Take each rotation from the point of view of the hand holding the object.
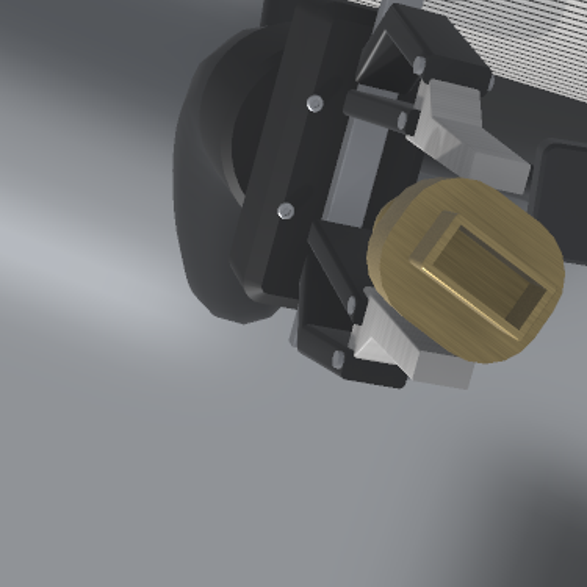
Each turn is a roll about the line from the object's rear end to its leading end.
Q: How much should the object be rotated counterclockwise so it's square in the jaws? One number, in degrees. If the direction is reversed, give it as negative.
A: -23

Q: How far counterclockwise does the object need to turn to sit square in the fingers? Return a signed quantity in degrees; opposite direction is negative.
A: -23

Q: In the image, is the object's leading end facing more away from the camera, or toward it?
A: Toward
